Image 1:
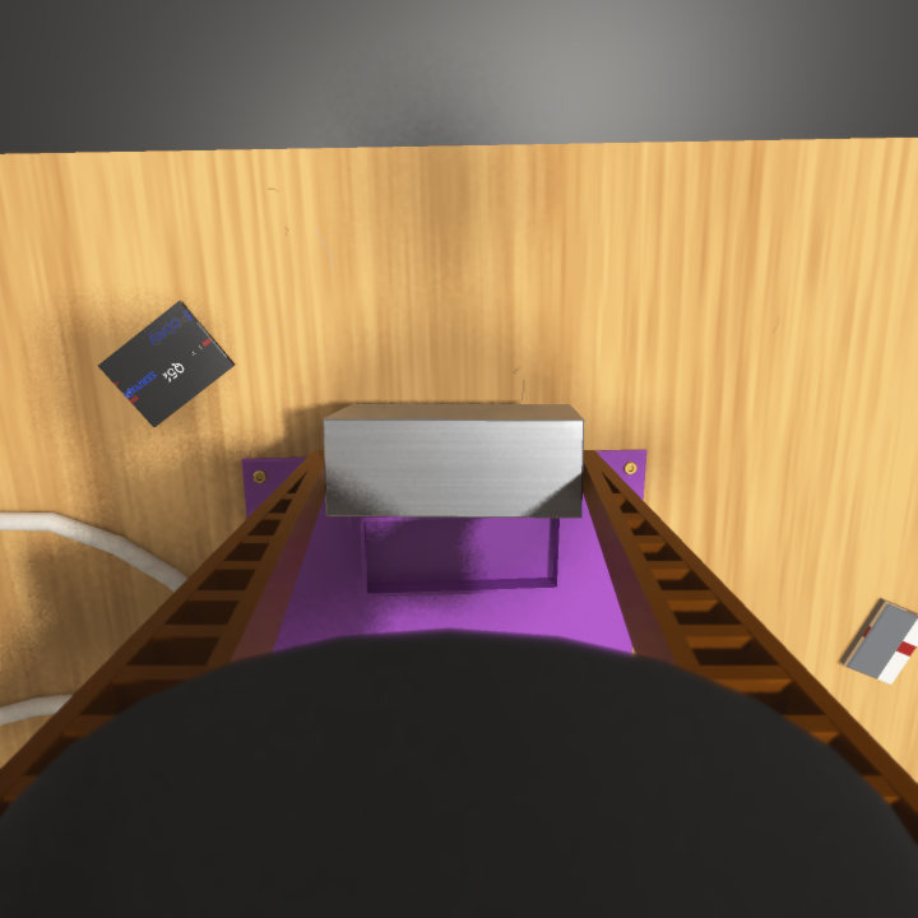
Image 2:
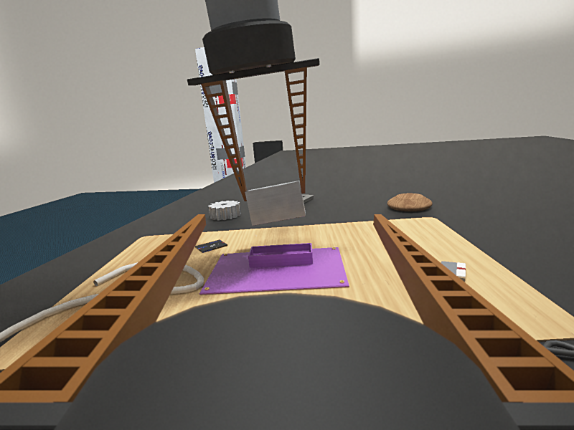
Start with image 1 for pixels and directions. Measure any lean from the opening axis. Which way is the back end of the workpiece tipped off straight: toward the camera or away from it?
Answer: The back end is tipped toward the camera.

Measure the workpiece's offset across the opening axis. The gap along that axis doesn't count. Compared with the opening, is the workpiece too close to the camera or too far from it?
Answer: Too close

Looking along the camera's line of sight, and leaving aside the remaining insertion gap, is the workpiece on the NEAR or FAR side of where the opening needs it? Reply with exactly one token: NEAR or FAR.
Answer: NEAR

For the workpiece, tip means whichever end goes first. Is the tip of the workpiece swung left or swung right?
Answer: It's swung right.

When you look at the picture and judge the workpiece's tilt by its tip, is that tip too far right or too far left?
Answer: The tip is too far right.

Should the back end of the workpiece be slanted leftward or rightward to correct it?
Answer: It should be slanted rightward.
